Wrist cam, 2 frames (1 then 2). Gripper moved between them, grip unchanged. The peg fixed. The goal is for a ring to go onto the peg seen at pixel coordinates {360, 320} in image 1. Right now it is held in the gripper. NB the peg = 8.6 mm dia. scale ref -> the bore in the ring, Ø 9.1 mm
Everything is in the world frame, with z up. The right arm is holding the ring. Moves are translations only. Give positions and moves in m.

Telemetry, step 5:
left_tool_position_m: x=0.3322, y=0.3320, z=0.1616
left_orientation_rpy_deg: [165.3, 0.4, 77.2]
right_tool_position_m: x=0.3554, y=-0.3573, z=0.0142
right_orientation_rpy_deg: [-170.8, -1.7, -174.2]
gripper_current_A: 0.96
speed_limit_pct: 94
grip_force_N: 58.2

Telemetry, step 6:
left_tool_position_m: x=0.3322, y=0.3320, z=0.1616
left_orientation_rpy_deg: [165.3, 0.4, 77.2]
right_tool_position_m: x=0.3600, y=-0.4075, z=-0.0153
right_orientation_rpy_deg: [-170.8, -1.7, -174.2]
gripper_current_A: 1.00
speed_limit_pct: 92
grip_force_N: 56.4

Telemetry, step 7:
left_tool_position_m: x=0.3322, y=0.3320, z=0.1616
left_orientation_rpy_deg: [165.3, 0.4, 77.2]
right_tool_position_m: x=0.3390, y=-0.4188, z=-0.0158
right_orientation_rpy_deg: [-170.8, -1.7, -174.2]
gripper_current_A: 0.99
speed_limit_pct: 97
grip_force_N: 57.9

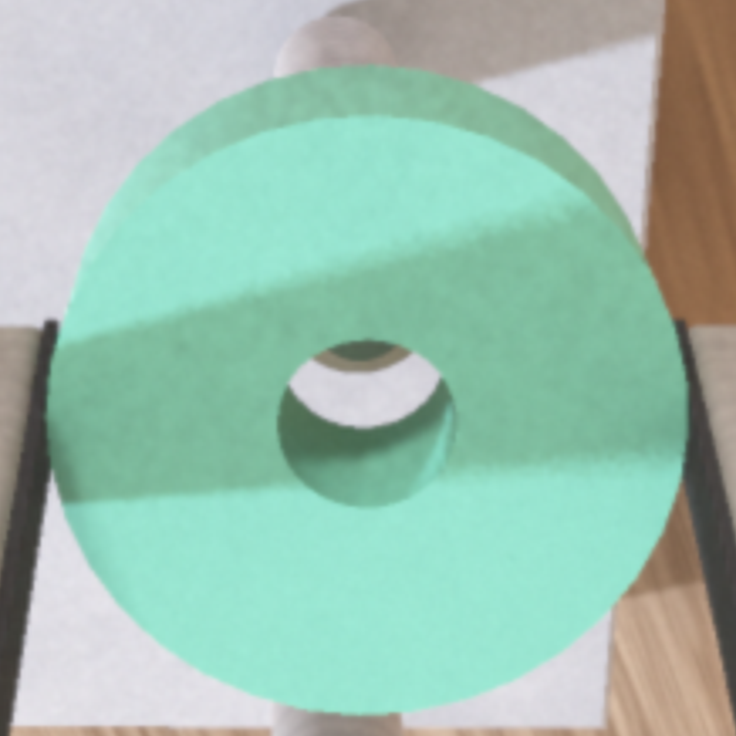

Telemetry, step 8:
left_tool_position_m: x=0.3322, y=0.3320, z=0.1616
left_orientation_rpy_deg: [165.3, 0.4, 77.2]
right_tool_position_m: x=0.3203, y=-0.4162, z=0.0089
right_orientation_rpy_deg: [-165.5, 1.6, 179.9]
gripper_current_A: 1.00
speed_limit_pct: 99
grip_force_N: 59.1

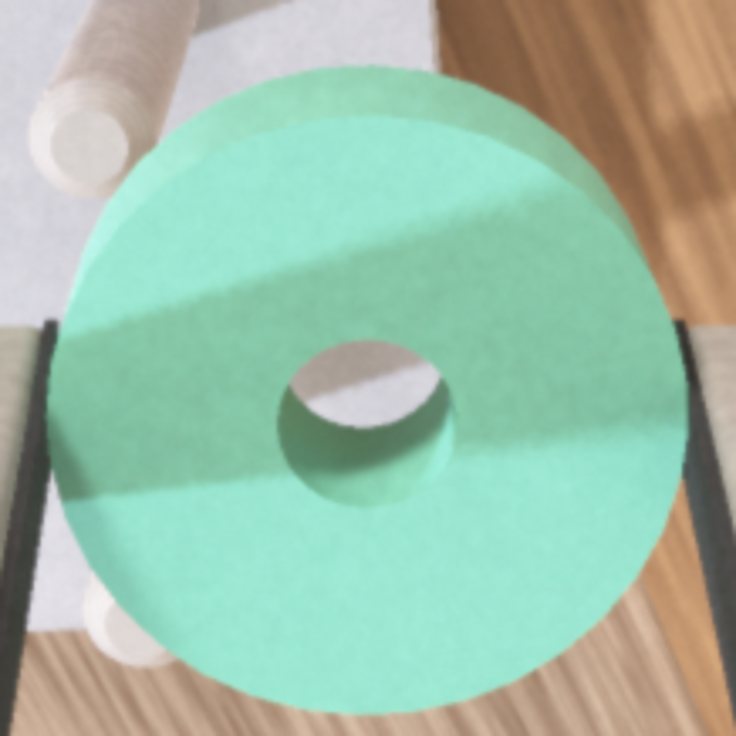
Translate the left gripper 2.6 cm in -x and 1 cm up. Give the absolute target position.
x=0.3062, y=0.3320, z=0.1716
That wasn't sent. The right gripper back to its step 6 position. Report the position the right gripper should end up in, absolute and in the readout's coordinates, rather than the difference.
x=0.3600, y=-0.4075, z=-0.0153
